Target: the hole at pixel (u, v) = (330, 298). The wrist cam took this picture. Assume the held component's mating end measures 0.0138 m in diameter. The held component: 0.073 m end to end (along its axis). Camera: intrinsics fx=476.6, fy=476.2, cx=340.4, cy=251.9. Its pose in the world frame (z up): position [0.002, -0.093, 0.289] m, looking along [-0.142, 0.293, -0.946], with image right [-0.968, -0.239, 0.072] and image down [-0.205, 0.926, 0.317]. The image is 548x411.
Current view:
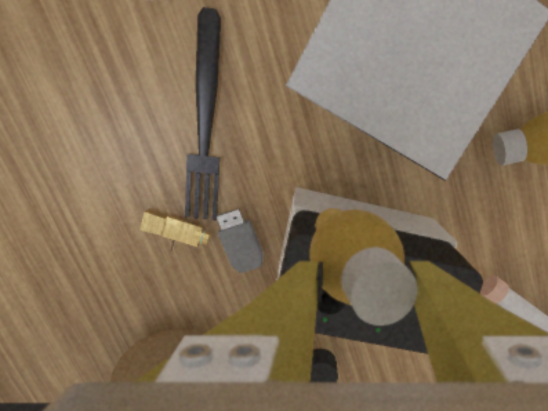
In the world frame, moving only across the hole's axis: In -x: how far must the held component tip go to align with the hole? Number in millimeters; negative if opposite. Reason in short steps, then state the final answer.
Move right ≈ -5.6 mm, along [-0.93, -0.37, 0.00]
Move away from the camera ≈ 34.1 mm, along [-0.37, 0.93, 0.00]
x: -5.6 × -0.93 + 34.1 × -0.37 = -7.4 mm
Answer: 7.4

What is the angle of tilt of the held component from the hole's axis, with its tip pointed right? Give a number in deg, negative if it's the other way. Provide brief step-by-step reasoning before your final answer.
Tip at (331, 223)
50 mm back along its center line: (362, 265)
If it were straight, that would be at (340, 265)
The difference has a component of 22.2 px right
At about 3.18 px/mm, that's 22.2 / 3.18 = 7.0 mm
Its tail end leans asin(7.0 / 50) = 8° that way, so its tip points left
Answer: -8

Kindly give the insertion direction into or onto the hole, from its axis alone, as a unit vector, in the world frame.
[0.00, 0.00, -1.00]

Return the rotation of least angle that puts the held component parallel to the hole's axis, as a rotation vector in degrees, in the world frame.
[-2, 8, 0]

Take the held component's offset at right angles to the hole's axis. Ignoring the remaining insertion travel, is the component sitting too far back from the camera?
No.

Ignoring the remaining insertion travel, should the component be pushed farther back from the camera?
Yes.

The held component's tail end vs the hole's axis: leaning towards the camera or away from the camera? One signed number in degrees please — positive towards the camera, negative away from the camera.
-1

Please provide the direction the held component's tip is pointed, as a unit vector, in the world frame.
[0.14, 0.03, -0.99]

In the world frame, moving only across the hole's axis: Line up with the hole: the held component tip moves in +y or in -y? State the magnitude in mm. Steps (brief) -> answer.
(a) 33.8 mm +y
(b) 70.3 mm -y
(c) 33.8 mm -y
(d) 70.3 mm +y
Move right ≈ -5.6 mm, along [-0.93, -0.37, 0.00]
Move away from the camera ≈ 34.1 mm, along [-0.37, 0.93, 0.00]
y: -5.6 × -0.37 + 34.1 × 0.93 = 33.8 mm
Answer: a

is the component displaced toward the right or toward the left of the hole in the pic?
toward the right

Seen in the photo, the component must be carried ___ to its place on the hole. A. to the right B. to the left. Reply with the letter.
B

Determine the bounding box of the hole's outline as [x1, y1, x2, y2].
[313, 283, 347, 314]

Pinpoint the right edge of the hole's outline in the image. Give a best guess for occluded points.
(346, 296)

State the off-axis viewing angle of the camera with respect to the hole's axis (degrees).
24 degrees

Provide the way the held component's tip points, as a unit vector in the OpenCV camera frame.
[-0.21, -0.31, 0.93]

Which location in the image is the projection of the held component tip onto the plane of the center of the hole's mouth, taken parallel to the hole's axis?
(331, 222)

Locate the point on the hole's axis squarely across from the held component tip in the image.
(330, 300)
